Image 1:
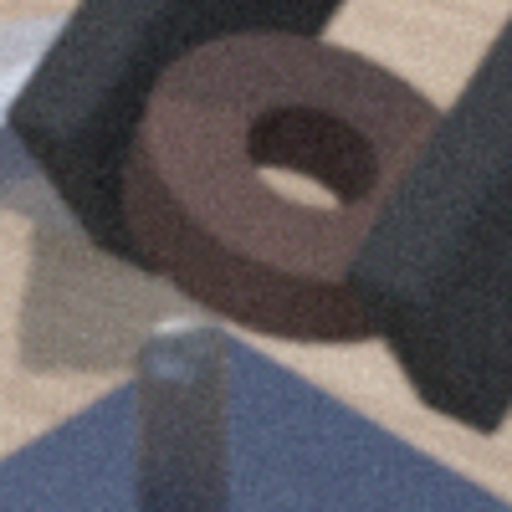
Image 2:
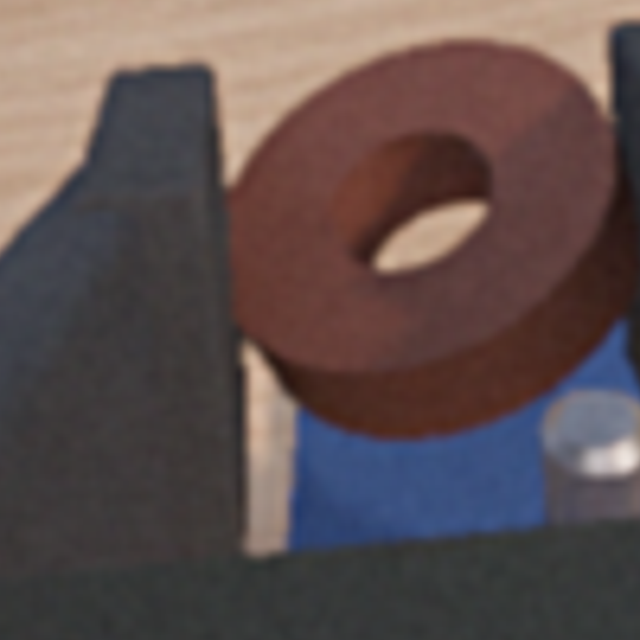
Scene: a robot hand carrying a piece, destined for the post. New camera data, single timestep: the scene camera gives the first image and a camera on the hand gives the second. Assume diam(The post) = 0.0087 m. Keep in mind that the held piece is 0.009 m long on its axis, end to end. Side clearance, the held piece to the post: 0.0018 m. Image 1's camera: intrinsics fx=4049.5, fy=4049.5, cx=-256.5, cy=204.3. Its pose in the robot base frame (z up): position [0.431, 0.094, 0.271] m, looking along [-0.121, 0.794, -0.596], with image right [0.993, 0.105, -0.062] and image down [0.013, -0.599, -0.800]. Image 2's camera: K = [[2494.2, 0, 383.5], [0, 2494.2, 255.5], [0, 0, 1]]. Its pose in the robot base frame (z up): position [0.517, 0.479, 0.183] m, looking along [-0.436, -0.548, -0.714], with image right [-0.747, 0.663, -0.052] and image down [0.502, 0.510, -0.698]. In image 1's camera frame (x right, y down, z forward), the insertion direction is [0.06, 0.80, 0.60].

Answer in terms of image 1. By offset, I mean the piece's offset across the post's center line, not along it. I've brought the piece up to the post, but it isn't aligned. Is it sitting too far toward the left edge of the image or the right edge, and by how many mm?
The right edge, 9.2 mm

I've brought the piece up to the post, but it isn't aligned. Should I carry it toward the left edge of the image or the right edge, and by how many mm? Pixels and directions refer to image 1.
The left edge, 9.2 mm

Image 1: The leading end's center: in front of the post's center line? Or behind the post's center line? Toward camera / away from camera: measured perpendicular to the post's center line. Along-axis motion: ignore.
in front

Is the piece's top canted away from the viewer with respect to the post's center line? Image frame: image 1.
no

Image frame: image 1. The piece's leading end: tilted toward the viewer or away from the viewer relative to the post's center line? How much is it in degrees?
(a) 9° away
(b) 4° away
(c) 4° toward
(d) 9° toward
a

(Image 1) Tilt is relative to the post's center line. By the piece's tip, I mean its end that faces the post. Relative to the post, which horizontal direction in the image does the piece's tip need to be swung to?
Right

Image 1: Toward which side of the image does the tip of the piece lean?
Left
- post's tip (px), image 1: [181, 340]
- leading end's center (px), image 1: [284, 220]
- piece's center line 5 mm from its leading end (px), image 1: [300, 182]
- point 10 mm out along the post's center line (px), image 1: [182, 254]
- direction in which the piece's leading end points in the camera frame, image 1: [-0.19, 0.67, 0.72]
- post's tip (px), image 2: [597, 420]
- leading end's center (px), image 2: [449, 271]
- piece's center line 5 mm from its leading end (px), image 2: [426, 229]
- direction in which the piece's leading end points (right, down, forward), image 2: [0.34, 0.61, 0.72]
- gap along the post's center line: 18.8 mm
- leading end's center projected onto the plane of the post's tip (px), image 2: [457, 439]
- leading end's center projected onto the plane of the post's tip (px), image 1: [281, 384]
